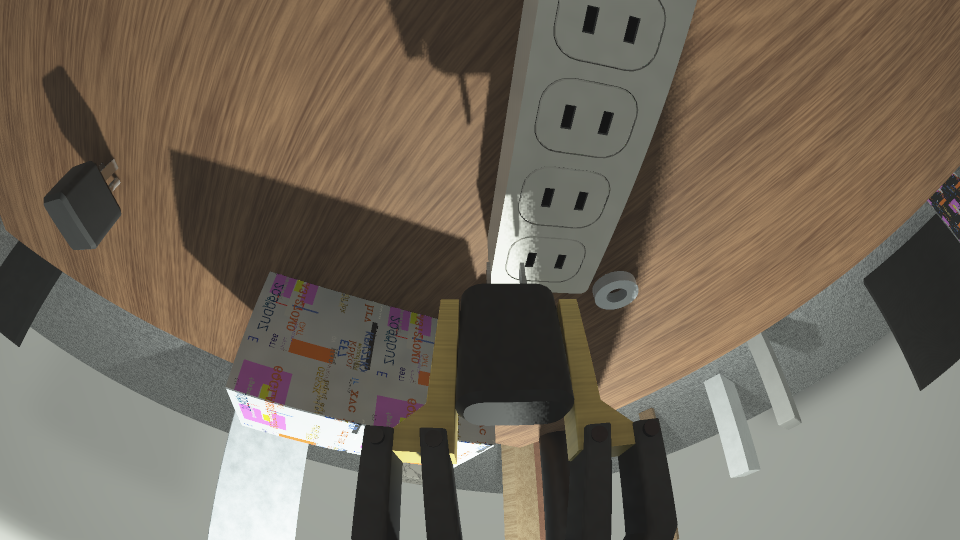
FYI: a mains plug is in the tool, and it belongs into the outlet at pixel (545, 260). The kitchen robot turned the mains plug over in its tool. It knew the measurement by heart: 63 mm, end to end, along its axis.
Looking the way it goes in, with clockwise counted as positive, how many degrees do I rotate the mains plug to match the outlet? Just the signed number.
+6
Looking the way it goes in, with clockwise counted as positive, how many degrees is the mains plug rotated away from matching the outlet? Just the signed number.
-6
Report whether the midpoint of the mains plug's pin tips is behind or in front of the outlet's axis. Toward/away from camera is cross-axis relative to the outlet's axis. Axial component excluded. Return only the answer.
in front
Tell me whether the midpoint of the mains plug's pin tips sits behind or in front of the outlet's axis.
in front
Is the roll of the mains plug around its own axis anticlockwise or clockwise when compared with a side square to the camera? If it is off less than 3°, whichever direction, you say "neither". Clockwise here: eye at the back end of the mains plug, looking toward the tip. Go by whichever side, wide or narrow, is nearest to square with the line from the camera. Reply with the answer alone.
clockwise
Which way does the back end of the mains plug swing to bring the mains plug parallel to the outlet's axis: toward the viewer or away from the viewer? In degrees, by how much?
away, 9°
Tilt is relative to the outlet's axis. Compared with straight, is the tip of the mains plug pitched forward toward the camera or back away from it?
The tip is pitched back away from the camera.
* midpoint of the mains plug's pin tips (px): (504, 268)
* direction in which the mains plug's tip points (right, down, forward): [0.00, -0.62, 0.79]
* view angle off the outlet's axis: 47°
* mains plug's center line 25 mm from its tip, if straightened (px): (509, 321)
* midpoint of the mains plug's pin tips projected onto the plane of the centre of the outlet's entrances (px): (503, 251)
